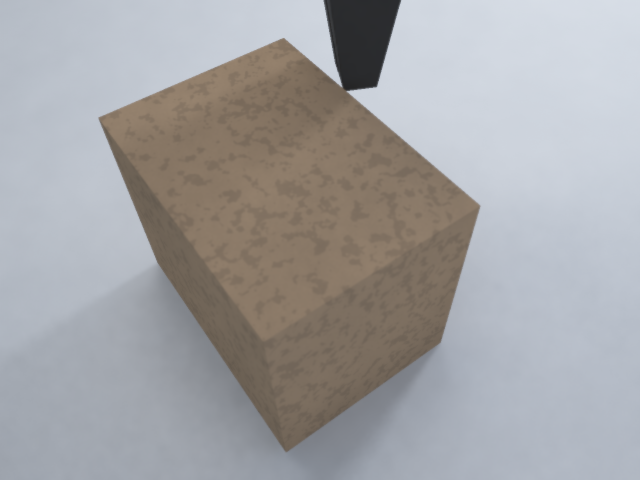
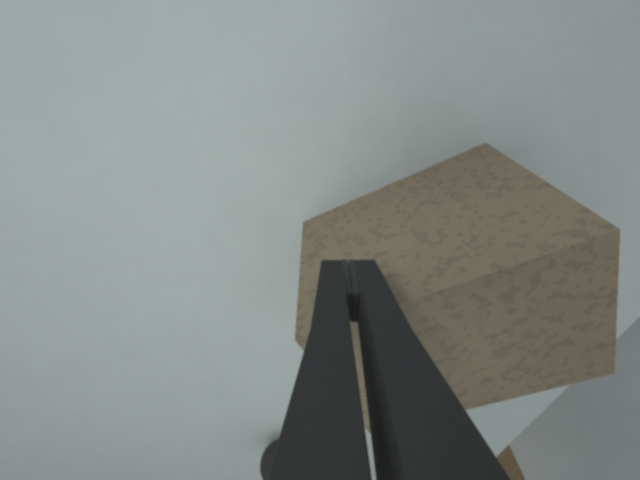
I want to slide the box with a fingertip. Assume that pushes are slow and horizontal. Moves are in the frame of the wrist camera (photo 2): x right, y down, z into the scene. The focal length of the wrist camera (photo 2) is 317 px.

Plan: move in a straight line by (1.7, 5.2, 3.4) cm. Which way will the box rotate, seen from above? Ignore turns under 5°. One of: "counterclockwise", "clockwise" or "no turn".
counterclockwise

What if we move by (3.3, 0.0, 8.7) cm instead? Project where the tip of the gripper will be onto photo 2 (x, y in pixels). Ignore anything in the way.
(387, 258)

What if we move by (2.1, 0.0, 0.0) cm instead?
(405, 272)

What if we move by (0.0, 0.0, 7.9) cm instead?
(336, 259)
